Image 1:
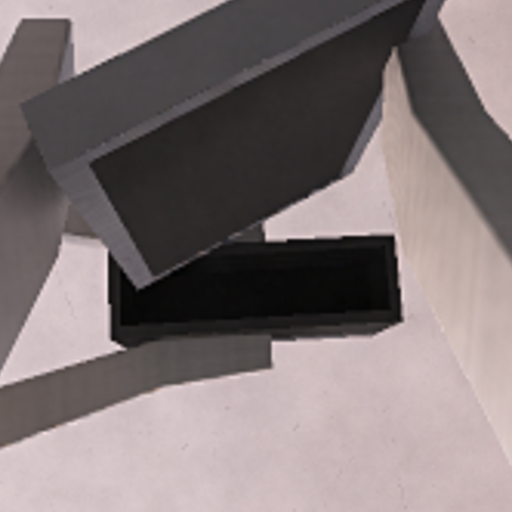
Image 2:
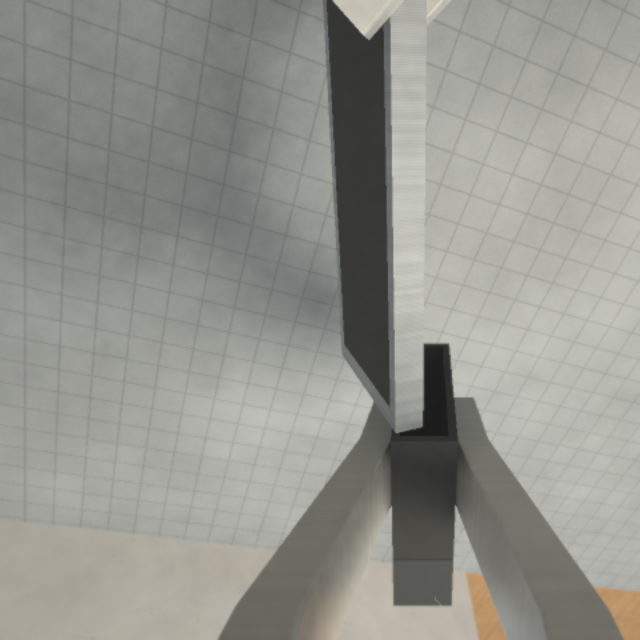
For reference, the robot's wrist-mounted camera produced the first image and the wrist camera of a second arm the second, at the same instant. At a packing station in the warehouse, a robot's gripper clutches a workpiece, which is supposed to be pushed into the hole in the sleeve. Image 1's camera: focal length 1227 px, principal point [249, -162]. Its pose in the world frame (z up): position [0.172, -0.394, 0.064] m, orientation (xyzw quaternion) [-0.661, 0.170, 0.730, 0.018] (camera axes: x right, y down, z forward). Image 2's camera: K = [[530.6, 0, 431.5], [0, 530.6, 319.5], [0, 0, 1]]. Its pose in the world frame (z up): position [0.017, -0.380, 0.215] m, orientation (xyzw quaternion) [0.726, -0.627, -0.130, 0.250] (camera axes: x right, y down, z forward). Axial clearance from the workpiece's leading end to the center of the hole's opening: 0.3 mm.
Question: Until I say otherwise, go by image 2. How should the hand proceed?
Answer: Roll the workpiece 24 degrees clockwise, as seen from its back end. Shift the workpiece 13.4 mm right and 1.6 mm to the far side. Then push it straight in.

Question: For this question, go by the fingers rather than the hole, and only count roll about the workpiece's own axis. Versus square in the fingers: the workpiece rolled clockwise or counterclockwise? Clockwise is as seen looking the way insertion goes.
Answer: Counterclockwise
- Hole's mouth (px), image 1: [254, 285]
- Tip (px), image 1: [239, 213]
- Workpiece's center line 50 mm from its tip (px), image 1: [242, 168]
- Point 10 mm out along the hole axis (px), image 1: [255, 280]
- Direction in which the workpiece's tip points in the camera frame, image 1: [-0.02, 0.42, 0.91]
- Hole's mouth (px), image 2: [424, 383]
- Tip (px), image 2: [377, 386]
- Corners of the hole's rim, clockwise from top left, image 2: [407, 345], [443, 346], [448, 436], [400, 435]
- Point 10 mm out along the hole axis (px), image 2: [425, 351]
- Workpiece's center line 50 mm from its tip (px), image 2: [372, 205]
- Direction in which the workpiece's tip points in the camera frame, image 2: [-0.01, 0.93, 0.37]
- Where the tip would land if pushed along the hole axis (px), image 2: [377, 387]
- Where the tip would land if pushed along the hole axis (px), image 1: [239, 213]

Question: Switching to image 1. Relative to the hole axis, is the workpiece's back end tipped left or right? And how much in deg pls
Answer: 0 degrees

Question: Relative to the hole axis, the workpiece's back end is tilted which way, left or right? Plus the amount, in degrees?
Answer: 0 degrees
